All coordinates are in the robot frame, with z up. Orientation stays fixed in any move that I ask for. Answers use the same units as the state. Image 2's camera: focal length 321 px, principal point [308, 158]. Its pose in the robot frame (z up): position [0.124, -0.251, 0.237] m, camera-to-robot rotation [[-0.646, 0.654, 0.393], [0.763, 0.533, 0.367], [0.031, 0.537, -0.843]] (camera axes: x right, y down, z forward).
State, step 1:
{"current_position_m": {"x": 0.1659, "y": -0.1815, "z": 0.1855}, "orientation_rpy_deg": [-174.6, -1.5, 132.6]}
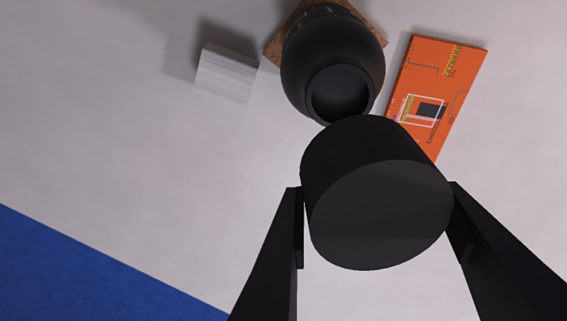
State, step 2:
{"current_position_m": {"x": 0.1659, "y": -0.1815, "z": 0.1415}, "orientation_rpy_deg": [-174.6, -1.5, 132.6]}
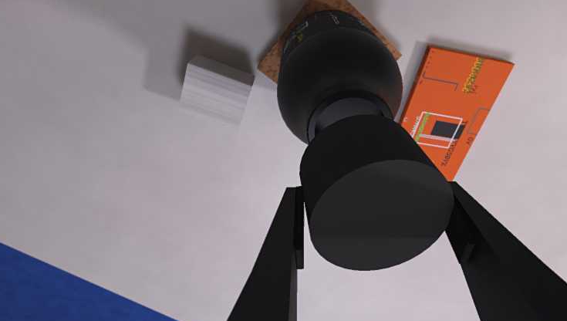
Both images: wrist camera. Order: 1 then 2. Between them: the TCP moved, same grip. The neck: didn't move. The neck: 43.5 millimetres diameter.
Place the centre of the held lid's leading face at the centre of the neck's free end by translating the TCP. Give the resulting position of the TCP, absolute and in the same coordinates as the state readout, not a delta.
{"x": 0.1646, "y": -0.1810, "z": 0.1103}

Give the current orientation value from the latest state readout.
[-174.6, -1.5, 132.6]

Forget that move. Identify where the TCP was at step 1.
{"x": 0.1659, "y": -0.1815, "z": 0.1855}

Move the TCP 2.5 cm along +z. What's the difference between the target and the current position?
{"x": 0.0000, "y": 0.0000, "z": 0.0250}
